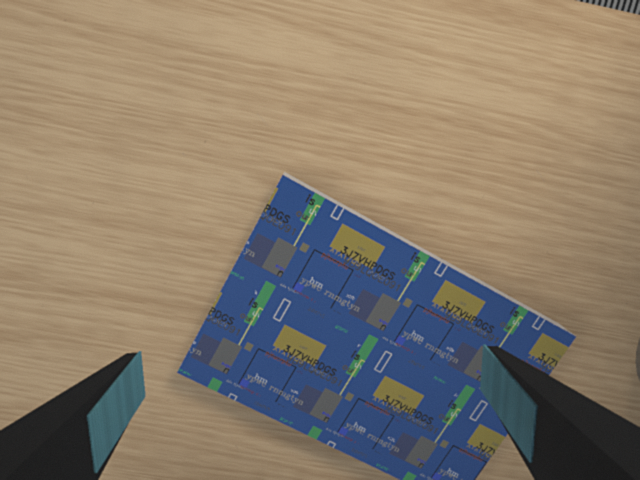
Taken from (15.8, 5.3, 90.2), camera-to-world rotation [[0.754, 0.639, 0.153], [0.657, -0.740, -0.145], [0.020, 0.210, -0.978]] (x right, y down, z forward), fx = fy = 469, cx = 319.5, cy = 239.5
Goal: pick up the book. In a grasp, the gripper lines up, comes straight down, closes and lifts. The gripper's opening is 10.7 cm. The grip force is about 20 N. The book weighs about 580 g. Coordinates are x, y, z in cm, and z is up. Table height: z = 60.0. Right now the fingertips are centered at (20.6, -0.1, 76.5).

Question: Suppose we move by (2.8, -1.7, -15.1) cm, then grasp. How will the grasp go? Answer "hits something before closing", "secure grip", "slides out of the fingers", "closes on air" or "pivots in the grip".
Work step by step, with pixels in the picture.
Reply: Open fingertips: (244, 303) and (410, 300)
Their height above the table: 1.4 cm
Way in: a finger hits the book at (241, 297).
Answer: hits something before closing

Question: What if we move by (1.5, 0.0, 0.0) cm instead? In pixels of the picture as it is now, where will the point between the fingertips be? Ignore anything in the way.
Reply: (348, 398)
